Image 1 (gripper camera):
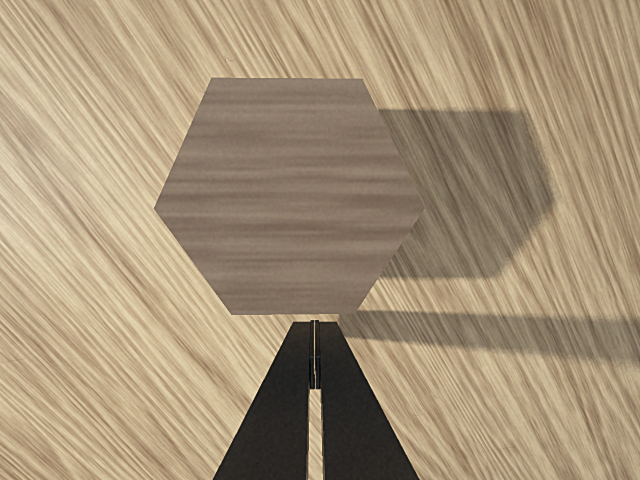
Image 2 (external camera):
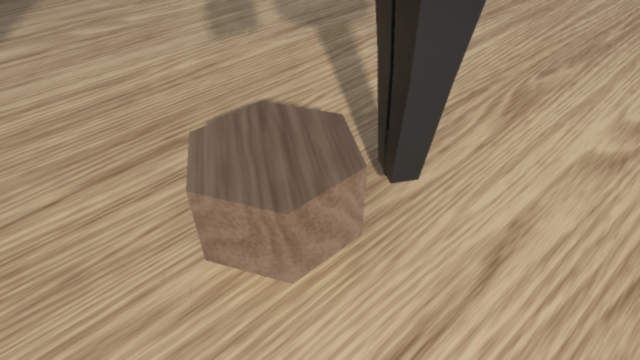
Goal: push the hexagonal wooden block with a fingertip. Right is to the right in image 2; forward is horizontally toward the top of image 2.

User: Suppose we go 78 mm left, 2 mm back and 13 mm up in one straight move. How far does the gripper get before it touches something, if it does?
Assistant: About 18 mm
